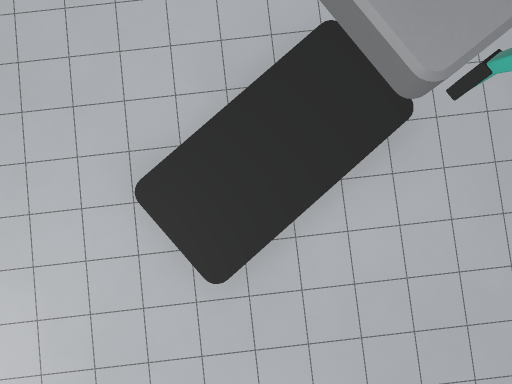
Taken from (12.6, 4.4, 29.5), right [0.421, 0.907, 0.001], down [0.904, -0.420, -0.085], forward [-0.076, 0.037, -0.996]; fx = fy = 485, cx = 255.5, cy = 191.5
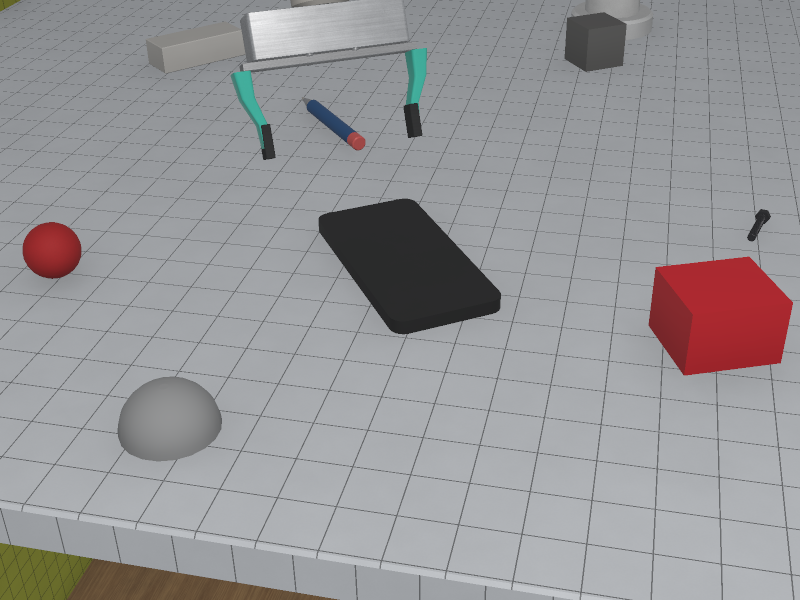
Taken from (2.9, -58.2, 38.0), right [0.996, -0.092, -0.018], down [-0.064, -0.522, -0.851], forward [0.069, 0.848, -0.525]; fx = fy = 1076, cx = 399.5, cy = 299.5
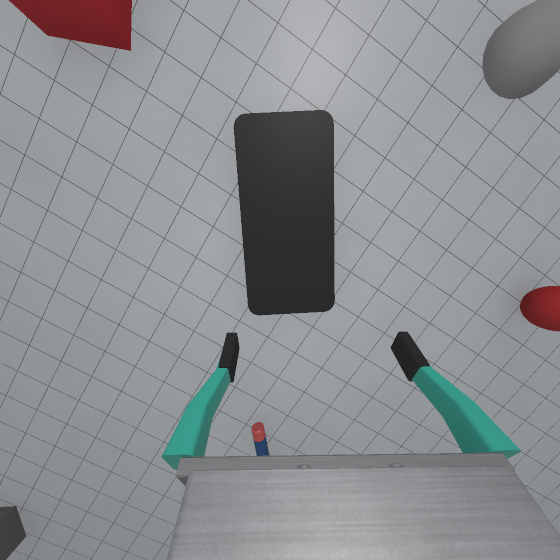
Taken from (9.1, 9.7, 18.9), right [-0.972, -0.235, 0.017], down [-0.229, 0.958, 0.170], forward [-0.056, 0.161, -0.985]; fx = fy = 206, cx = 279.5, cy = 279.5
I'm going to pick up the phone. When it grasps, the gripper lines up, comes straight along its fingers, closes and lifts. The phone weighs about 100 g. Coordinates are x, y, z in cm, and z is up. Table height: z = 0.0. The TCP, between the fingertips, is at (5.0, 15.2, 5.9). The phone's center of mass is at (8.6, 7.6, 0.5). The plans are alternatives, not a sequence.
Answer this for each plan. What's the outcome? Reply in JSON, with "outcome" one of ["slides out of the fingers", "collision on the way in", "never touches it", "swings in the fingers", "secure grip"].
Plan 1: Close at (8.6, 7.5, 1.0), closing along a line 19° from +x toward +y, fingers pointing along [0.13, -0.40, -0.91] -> {"outcome": "secure grip"}
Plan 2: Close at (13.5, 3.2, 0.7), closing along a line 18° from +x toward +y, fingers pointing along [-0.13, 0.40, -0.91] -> {"outcome": "collision on the way in"}
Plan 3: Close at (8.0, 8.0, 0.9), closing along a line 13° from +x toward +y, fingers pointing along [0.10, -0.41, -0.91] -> {"outcome": "secure grip"}
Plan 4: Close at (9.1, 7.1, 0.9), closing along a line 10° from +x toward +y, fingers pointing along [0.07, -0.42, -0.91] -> {"outcome": "secure grip"}
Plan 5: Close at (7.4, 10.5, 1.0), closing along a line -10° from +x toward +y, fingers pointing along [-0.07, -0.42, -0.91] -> {"outcome": "slides out of the fingers"}
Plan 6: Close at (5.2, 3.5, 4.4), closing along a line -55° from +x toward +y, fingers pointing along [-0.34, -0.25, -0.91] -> {"outcome": "never touches it"}
